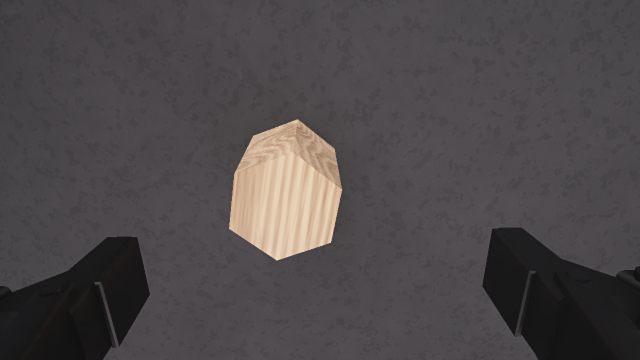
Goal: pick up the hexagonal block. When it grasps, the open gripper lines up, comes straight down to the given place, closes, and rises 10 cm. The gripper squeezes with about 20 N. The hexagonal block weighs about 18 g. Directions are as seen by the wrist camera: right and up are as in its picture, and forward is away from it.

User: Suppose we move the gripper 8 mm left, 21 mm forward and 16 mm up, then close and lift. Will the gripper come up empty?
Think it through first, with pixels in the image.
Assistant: Open fingertips: [147, 206] and [435, 200]
Their height above the table: 19 mm
Way in: clear.
The fingers overlap it by 19 mm from their tips.
Width at the pads: 31 mm
Once gripped, the pads press on it about 5° from head-on.
Weight: about 18 g
Center of mass: [288, 183], 8 mm horizontally from the middle of where it's gripped
The pads can hold that.
Answer: No.
